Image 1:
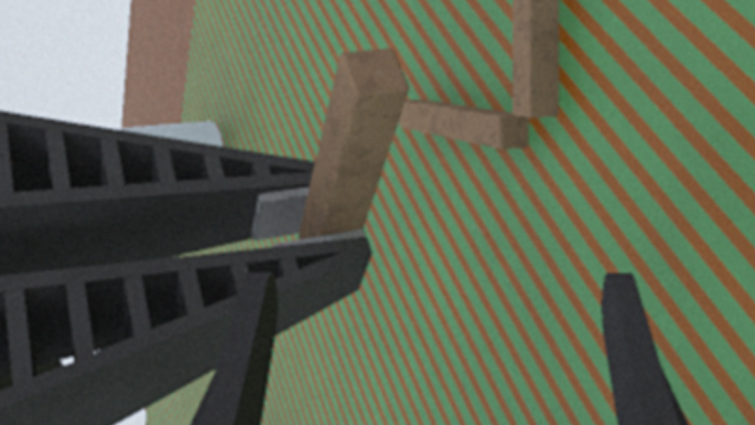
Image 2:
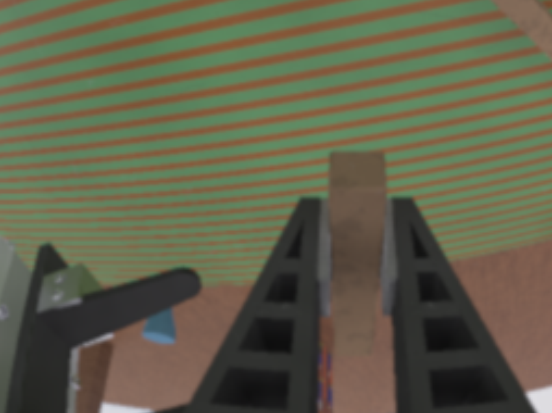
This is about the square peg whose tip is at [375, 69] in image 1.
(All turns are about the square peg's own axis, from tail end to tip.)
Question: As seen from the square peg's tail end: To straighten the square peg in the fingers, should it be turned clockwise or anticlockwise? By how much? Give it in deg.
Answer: 0 deg
